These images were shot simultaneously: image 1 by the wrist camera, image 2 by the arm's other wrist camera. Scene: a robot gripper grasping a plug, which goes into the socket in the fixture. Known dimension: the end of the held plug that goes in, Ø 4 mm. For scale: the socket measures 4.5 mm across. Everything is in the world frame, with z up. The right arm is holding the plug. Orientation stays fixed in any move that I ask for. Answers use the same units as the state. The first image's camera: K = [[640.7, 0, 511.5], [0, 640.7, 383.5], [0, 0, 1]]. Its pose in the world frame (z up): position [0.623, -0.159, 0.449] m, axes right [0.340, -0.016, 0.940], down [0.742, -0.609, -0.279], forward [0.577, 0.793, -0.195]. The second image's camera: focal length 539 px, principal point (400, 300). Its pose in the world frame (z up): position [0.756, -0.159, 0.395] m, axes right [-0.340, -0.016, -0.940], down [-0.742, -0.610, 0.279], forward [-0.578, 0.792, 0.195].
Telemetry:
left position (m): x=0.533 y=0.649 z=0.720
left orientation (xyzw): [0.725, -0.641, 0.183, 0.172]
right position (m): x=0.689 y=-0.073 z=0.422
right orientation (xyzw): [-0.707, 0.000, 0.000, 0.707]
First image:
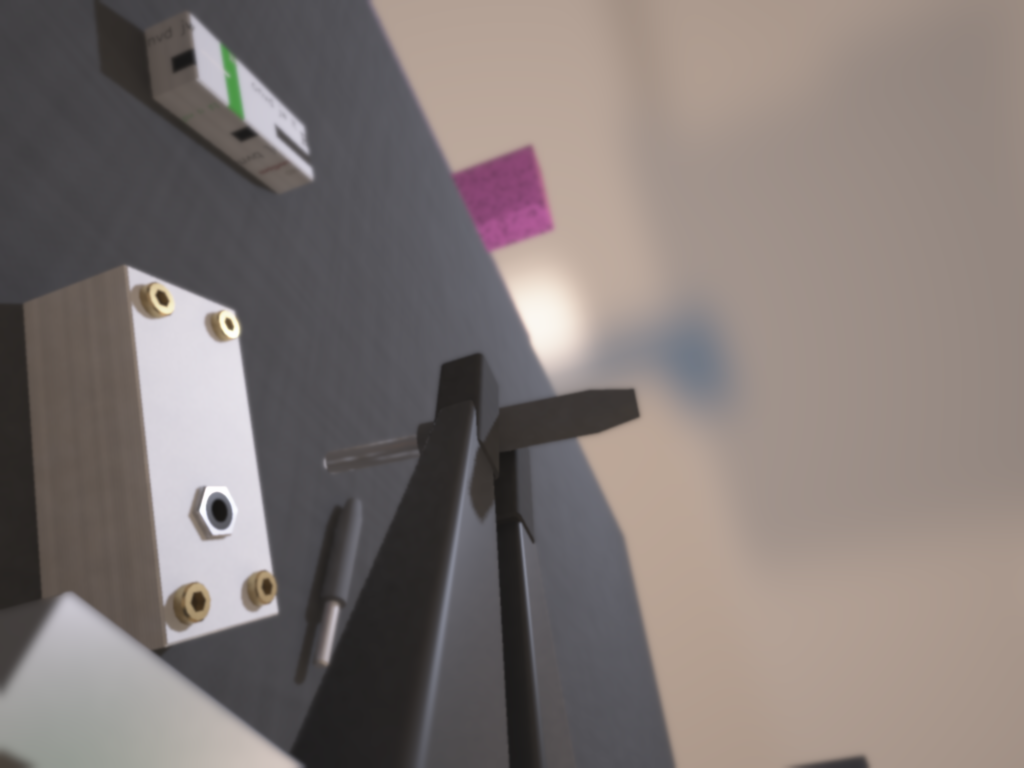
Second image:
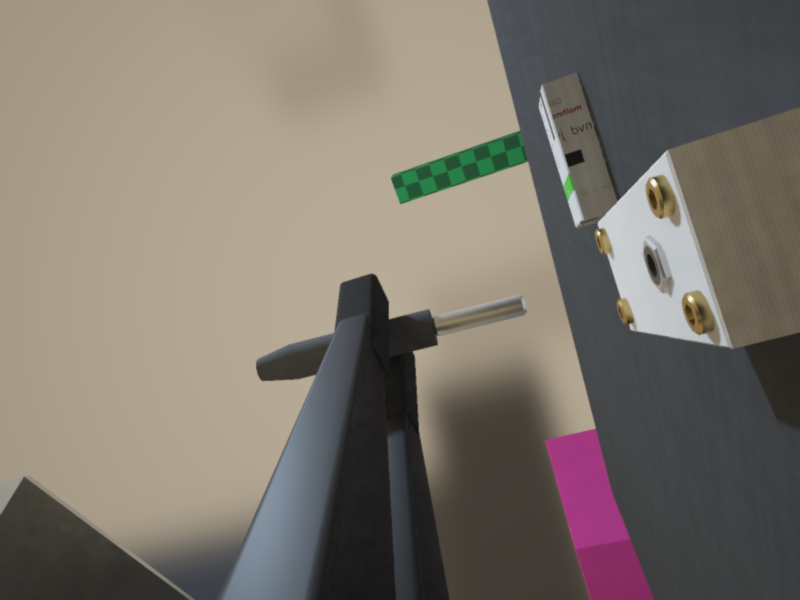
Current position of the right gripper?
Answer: x=0.689 y=-0.073 z=0.422
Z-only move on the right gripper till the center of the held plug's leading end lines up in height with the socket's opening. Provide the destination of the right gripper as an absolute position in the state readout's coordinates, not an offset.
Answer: x=0.689 y=-0.073 z=0.399
